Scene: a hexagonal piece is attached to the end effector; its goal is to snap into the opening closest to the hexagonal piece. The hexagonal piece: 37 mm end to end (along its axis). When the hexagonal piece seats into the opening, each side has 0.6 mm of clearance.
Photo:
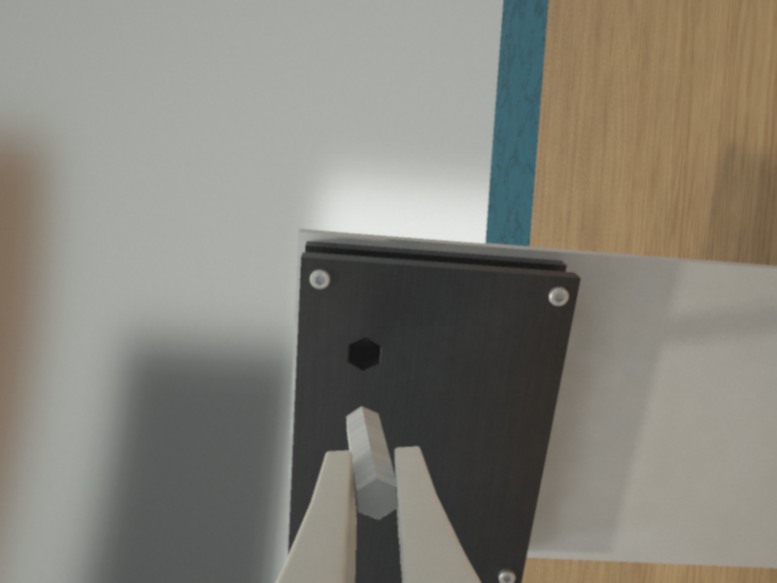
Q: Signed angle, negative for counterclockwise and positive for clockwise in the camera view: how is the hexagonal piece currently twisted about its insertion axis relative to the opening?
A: -7°

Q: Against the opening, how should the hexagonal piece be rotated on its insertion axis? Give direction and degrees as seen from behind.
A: Clockwise 7°

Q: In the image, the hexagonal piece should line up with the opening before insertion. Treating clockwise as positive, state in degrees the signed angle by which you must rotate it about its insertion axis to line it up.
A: +7°

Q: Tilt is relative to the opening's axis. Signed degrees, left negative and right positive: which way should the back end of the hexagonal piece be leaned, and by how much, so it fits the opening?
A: -5°

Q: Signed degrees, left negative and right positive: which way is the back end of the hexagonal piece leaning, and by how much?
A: +5°

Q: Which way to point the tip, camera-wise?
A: Toward the camera.

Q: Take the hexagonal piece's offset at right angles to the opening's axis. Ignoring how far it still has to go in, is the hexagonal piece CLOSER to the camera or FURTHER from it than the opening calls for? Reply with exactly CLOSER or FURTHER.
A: FURTHER

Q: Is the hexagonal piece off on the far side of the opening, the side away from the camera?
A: Yes
